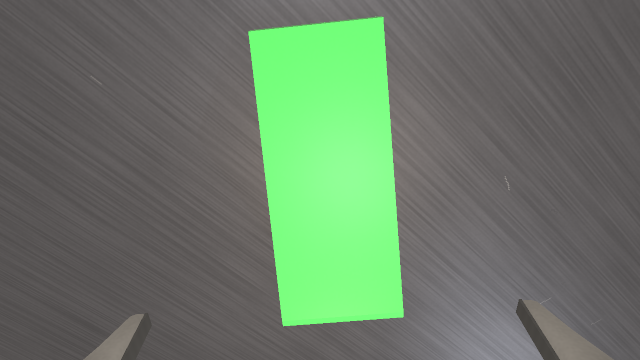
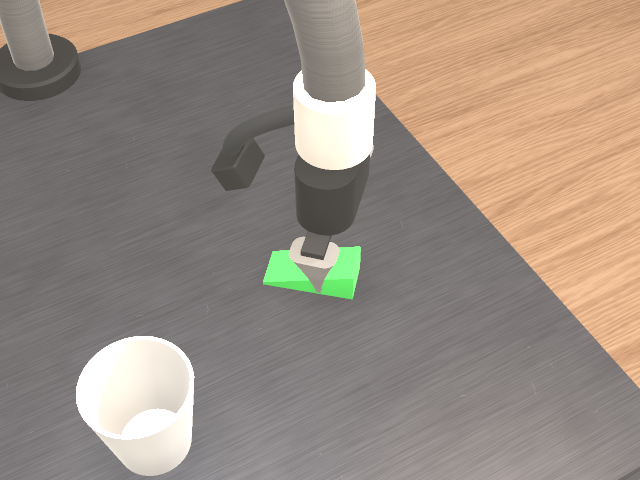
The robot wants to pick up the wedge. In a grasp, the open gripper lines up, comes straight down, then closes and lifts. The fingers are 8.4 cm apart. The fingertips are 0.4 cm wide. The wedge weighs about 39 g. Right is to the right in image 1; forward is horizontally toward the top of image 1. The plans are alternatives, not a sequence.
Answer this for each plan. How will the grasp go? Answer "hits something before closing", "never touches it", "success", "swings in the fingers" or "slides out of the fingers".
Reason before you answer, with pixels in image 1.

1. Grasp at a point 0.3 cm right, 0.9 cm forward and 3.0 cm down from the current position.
Open fingertips: (194, 214) and (486, 202)
Their height above the table: 1.4 cm
Way in: clear.
The fingers overlap it by 0.6 cm from their tips.
Width at the pads: 3.4 cm
Once gripped, the pads press on it head-on.
Weight: about 39 g
Center of mass: (332, 203), 0.1 cm horizontally from the middle of where it's gripped
The pads can hold that.
Answer: success

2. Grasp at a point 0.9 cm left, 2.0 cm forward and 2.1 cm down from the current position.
Open fingertips: (130, 196) and (460, 182)
Their height above the table: 2.3 cm
Way in: clear.
Between the pads: nothing. They close 0.7 cm short of it.
Answer: never touches it
